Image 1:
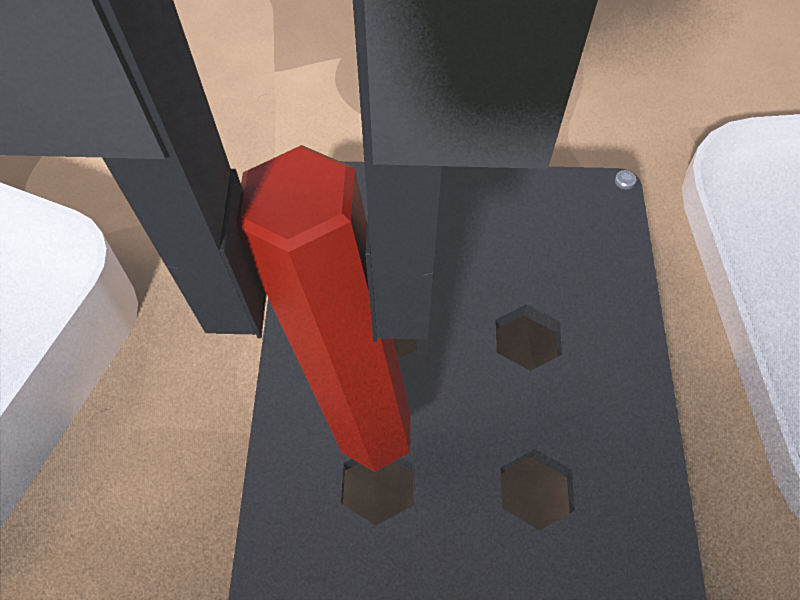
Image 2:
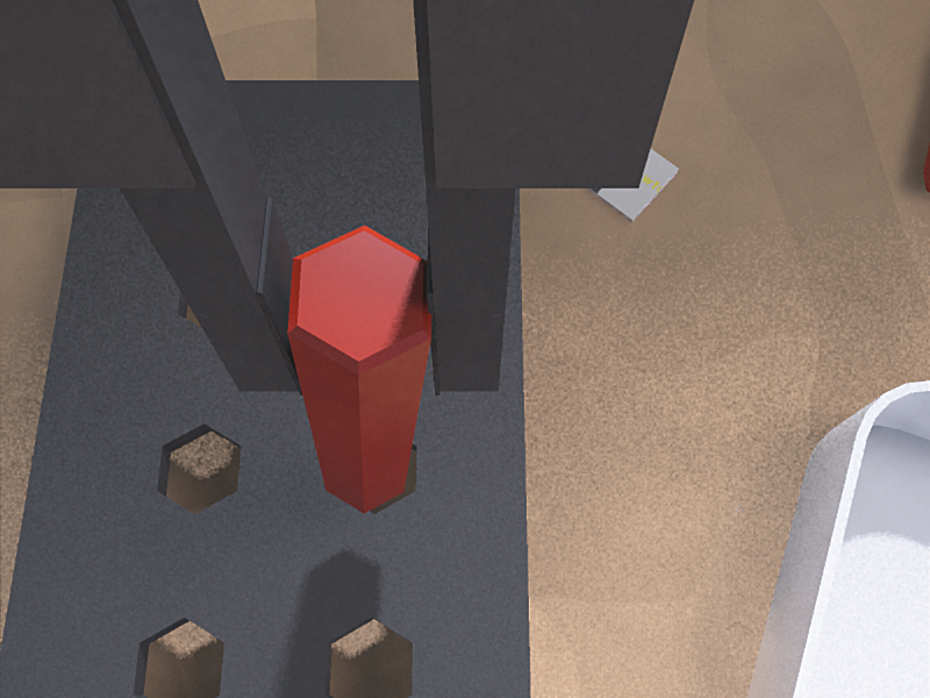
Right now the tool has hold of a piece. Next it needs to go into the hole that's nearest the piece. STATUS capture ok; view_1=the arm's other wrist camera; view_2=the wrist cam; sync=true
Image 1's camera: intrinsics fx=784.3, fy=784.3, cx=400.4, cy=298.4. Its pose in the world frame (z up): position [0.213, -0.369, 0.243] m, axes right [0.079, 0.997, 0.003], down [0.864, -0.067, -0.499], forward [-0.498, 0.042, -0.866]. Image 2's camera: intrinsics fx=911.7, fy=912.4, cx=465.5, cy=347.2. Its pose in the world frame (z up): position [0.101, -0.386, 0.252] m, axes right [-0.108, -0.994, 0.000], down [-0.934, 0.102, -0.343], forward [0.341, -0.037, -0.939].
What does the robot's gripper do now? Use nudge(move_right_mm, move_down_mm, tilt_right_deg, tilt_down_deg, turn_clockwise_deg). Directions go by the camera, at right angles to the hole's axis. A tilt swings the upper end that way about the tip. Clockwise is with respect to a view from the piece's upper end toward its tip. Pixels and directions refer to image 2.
nudge(0.0, -5.4, -6, 0, 0)
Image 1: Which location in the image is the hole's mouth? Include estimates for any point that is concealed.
(378,483)
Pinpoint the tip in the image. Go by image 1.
(377,435)
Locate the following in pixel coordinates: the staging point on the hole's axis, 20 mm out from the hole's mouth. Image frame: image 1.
(376,459)
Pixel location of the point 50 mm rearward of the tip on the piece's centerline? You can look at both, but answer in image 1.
(345,342)
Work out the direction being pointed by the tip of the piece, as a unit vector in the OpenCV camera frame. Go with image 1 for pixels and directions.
[0.09, 0.50, 0.86]
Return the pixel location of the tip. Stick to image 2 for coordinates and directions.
(365,470)
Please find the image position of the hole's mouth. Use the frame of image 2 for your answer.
(376,468)
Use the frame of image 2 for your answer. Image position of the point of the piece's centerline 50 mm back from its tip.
(364,405)
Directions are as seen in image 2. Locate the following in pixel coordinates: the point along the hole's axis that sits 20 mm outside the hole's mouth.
(367,448)
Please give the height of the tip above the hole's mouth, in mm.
22.0 mm
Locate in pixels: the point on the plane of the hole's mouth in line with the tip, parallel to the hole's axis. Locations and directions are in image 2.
(375,490)
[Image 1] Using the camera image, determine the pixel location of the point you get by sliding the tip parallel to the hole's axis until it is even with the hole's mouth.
(379,464)
